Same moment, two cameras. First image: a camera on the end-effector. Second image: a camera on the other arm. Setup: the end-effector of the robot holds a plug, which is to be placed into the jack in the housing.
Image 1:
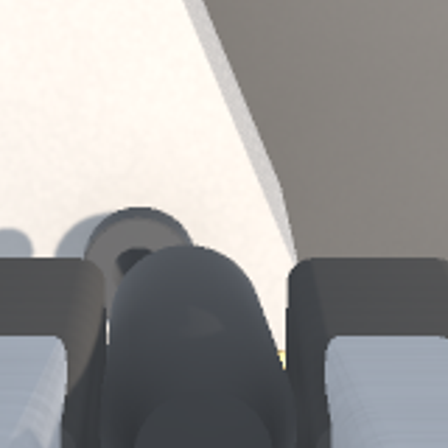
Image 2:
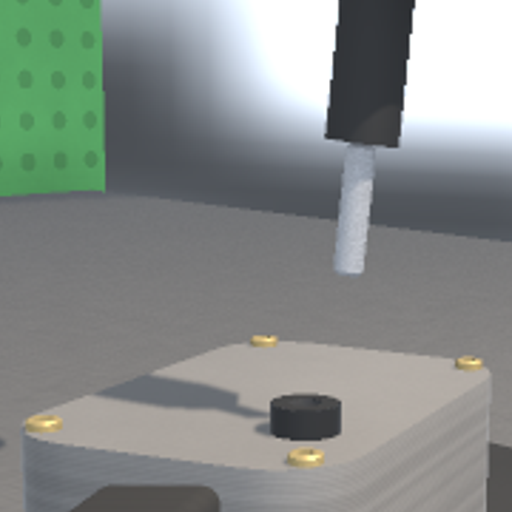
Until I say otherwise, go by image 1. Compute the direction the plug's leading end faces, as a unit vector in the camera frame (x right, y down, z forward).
[-0.03, -0.06, 1.00]
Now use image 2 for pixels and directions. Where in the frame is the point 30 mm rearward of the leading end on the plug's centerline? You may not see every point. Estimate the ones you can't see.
(371,53)
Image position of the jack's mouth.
(305,402)
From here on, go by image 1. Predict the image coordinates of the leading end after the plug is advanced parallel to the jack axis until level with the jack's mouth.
(182,227)
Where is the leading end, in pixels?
(180,279)
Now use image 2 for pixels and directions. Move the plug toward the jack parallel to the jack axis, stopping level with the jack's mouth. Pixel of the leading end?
(345,402)
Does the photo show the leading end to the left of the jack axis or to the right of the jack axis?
right
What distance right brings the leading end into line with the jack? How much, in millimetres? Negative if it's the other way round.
-5.5
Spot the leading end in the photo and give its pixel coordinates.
(347,275)
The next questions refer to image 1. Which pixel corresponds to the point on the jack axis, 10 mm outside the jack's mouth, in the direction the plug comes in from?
(134,303)
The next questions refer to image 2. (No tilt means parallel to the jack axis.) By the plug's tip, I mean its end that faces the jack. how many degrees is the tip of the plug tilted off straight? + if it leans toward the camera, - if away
+3°
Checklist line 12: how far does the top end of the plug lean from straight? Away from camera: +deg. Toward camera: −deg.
3°
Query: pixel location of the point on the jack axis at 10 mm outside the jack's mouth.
(306,332)
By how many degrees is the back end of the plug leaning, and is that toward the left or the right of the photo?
5°, toward the right.
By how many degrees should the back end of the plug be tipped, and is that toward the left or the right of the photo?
5°, toward the left.
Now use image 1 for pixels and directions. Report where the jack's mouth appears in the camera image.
(138,273)
